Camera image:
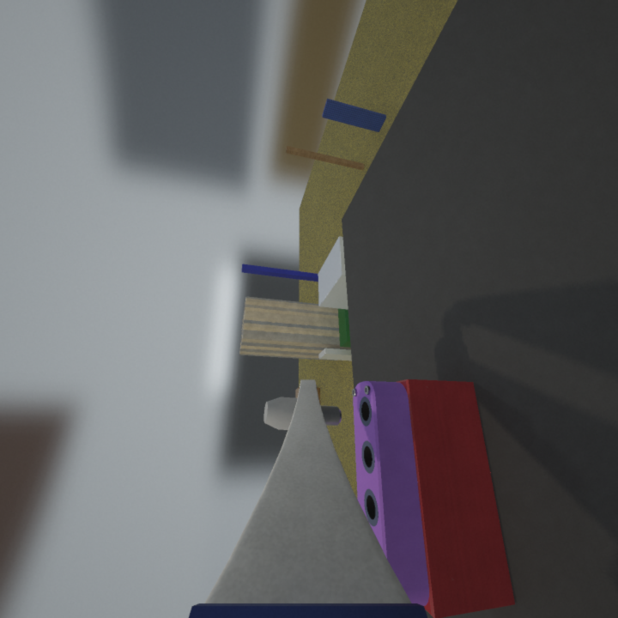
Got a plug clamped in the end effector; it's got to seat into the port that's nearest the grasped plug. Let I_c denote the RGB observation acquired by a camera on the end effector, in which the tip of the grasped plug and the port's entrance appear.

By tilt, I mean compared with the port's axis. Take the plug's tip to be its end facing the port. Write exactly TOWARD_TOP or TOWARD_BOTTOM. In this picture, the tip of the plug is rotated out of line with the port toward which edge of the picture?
TOWARD_BOTTOM
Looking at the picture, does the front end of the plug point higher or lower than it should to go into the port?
lower
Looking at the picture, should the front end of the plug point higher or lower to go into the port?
higher
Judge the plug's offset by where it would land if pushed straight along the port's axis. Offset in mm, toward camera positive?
3.1 mm
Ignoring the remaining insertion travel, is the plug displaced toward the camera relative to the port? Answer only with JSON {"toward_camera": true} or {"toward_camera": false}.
{"toward_camera": true}
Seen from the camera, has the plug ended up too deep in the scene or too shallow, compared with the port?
Too shallow
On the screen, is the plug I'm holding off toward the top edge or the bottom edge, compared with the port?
bottom
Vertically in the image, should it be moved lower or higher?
Higher
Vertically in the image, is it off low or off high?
Low
